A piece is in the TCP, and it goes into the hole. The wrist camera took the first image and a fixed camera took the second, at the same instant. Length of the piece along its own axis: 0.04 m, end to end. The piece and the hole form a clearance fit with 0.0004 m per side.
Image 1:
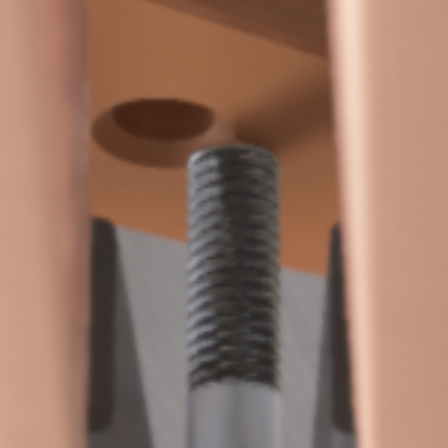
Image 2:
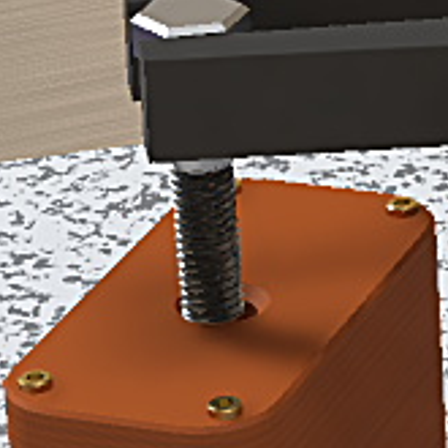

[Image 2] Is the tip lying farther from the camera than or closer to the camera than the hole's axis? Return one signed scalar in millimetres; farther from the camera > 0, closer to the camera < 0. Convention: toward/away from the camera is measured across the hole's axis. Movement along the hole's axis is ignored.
-6.0
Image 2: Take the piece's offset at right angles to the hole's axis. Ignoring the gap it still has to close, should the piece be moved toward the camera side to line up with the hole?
No
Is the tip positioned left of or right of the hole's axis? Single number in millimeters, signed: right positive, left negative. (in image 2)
-1.3
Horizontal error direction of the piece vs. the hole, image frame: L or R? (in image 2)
L
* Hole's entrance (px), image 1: (163, 134)
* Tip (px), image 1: (234, 161)
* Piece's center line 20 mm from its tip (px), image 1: (234, 389)
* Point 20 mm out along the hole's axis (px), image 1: (161, 364)
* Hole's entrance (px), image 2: (222, 302)
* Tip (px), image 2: (213, 313)
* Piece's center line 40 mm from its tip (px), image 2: (189, 11)
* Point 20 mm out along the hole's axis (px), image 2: (211, 155)
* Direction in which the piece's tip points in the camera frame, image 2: [0.03, 0.87, 0.50]
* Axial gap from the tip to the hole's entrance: 1.4 mm
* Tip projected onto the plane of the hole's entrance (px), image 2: (213, 323)
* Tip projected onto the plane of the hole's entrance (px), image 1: (234, 146)
